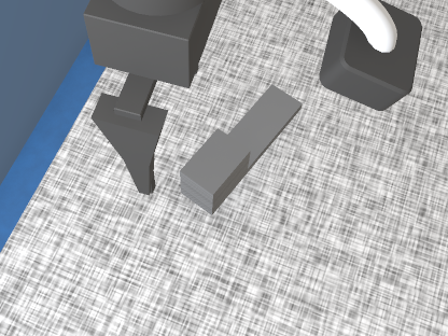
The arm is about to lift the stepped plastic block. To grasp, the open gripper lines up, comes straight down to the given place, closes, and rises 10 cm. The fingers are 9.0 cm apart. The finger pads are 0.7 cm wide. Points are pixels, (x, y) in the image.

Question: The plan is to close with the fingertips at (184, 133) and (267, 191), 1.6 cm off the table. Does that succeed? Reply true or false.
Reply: true
